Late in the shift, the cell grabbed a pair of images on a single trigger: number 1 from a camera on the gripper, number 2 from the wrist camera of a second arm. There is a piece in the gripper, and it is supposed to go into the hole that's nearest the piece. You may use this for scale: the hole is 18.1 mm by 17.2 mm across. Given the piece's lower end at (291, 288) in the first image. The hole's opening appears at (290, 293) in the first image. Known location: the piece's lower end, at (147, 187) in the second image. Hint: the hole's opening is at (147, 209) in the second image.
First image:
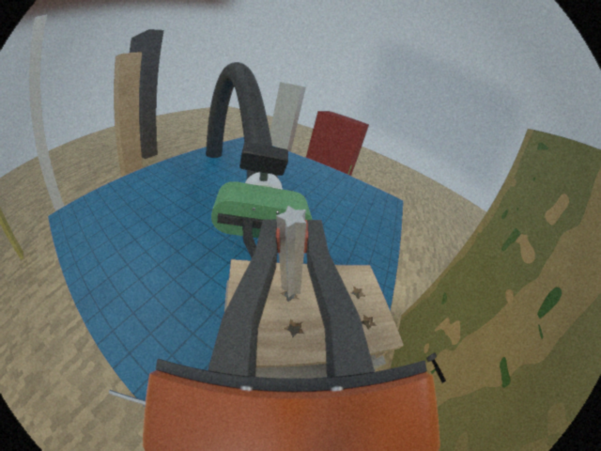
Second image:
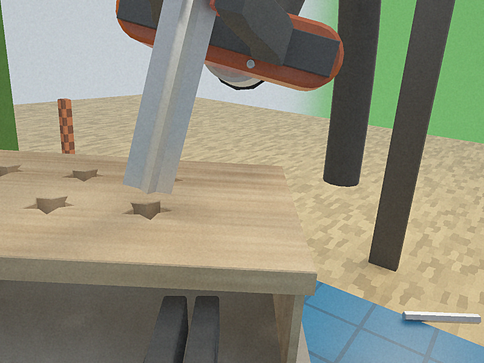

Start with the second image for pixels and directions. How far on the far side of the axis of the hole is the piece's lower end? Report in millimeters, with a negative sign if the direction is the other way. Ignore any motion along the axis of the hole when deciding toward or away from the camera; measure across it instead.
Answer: 0.0
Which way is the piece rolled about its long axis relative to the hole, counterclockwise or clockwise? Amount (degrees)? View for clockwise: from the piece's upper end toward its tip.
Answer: 6° clockwise
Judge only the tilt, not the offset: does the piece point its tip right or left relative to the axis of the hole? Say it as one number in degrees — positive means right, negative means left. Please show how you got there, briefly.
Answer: Tip at (147, 187)
50 mm back along its center line: (179, 50)
If it were straight, that would be at (144, 44)
The difference has a component of 35.1 px right
At about 3.03 px/mm, that's 35.1 / 3.03 = 11.6 mm
Its upper end leans asin(11.6 / 50) = 13° that way, so its tip points left
=> -13
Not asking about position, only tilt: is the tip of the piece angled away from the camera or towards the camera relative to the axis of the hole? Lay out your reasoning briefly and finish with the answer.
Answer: If it were straight, the piece would be seen about 70° from end-on
It's seen about 75° from end-on
Its upper end leans 75 - 70 = 5° away from the camera, so its tip points towards the camera
=> towards
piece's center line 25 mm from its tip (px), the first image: (292, 275)
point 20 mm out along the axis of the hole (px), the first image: (294, 281)
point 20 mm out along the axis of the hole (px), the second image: (146, 157)
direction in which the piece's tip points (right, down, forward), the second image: [-0.27, 0.94, 0.19]
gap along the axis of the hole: 8.7 mm
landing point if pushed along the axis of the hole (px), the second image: (147, 209)
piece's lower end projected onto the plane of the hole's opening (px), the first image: (290, 293)
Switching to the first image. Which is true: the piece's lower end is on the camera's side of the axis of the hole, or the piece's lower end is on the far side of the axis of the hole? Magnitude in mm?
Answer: 0.0 mm
